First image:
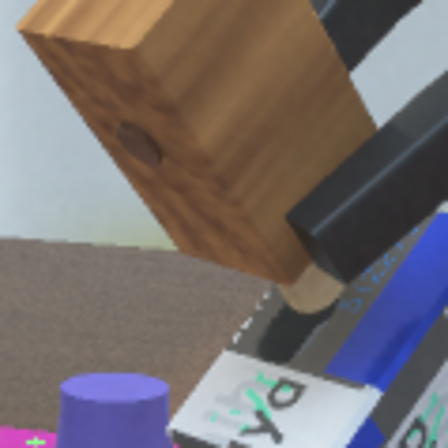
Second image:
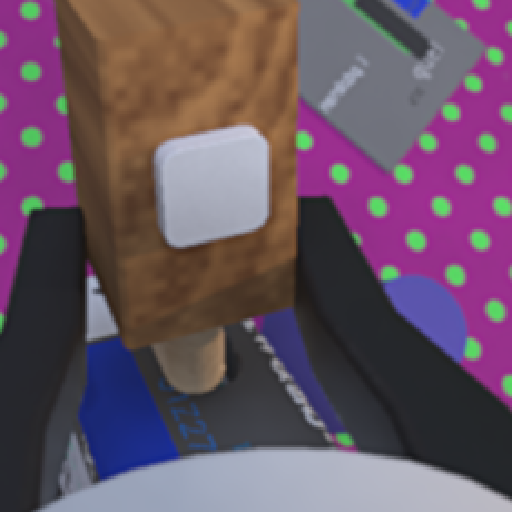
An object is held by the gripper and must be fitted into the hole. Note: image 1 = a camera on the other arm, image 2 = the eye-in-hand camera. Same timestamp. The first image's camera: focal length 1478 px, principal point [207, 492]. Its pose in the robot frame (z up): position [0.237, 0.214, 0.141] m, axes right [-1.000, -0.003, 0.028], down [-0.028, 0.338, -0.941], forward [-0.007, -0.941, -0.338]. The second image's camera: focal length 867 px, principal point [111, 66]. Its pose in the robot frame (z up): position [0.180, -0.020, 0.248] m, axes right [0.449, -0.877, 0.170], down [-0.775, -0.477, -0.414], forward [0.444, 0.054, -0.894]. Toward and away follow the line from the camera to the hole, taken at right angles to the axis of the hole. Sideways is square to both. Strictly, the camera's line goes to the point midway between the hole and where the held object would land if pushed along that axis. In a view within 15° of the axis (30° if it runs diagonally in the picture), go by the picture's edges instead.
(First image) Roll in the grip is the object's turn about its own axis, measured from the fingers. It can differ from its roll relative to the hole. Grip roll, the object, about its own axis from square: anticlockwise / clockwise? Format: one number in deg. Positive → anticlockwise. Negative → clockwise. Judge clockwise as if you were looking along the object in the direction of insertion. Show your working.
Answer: Across its tip, its midline runs from [301, 311] to [355, 240]
Square in the fingers, that would run from [293, 307] to [363, 243]
So it's rolled about 14° anticlockwise
=> 14

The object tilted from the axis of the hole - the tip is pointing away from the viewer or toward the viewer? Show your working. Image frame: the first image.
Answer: Tip at [328, 275]
50 mm back along its center line: [197, 69]
If it were straight, that would be at [189, 68]
The difference has a component of 5.9 px toward the viewer
At about 3.21 px/mm, that's 5.9 / 3.21 = 1.8 mm
Its tail end leans asin(1.8 / 50) = 2° that way, so its tip points away from the viewer
=> Away

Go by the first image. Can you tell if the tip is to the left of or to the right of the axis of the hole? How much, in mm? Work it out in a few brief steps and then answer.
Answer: Tip at [328, 275], hole at [297, 322]
Gap along the axis ≈ 6.2 mm
Pushed straight in, it lands at [343, 297]
Its miss has a component of 51.5 px to the right
Scale that way ≈ 5.51 px/mm
Offset = 51.5 / 5.51 = 9.3 mm
=> 9.3 mm right

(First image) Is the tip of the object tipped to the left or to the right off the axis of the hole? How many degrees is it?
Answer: 1° left
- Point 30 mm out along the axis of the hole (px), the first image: [218, 211]
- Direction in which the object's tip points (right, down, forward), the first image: [0.46, 0.54, 0.70]
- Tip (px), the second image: [186, 357]
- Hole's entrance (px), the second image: [201, 349]
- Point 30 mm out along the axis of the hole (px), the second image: [201, 217]
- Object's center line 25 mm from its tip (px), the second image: [180, 243]
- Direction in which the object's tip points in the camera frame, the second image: [0.08, 0.91, 0.41]
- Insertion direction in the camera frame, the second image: [0.04, 0.91, 0.41]
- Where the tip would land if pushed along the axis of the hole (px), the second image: [186, 383]

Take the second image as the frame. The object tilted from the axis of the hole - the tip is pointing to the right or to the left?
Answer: Right

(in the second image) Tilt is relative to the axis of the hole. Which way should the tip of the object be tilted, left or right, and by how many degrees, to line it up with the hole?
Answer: Left, 2 degrees
